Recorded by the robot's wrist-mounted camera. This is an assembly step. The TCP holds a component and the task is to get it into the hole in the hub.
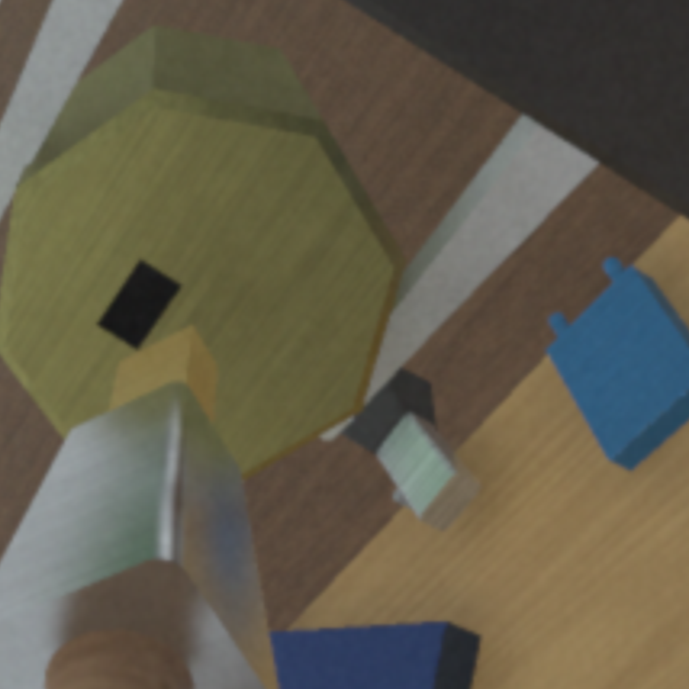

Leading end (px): (168, 362)
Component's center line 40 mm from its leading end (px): (132, 597)
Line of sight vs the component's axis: 28°
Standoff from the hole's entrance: 12 mm
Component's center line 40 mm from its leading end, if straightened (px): (173, 545)
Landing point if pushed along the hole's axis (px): (167, 323)
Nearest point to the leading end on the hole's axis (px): (137, 343)
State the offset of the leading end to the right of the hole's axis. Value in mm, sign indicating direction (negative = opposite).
3
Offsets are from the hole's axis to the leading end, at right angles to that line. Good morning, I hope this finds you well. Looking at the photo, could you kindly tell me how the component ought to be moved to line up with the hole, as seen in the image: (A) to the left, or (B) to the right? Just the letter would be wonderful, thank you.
A
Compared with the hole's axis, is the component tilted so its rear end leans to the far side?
Yes
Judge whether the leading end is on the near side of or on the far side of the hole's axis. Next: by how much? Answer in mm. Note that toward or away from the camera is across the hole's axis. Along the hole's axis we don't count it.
Far side, 2 mm
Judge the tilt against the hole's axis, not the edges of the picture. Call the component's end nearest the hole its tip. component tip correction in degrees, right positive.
-4
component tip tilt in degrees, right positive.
4
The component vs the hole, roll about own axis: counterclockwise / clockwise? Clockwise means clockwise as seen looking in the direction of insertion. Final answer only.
Clockwise
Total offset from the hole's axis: 4 mm
